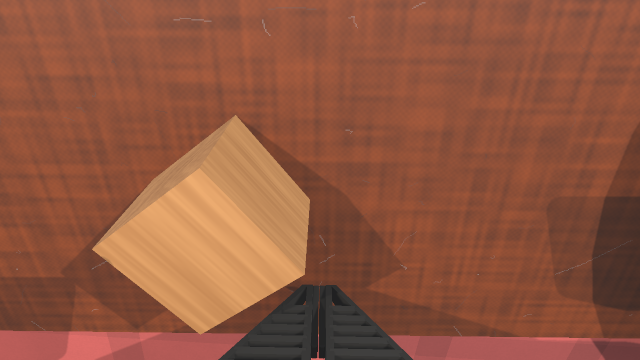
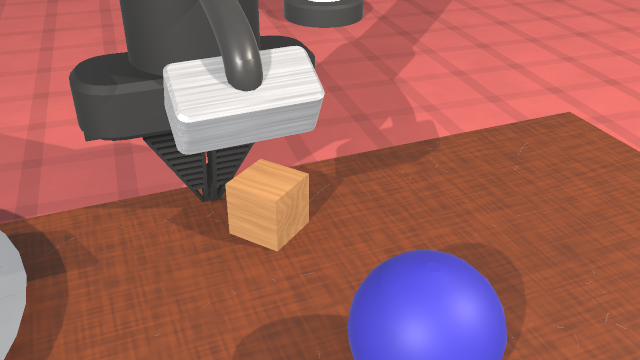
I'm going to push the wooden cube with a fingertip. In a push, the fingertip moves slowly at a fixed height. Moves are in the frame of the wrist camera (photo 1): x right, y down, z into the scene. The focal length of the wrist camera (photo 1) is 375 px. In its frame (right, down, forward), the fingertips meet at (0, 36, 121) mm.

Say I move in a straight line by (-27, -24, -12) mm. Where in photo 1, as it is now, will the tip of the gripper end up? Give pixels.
(225, 219)

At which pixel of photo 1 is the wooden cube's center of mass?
(218, 220)

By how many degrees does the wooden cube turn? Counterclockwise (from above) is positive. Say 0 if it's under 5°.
-38
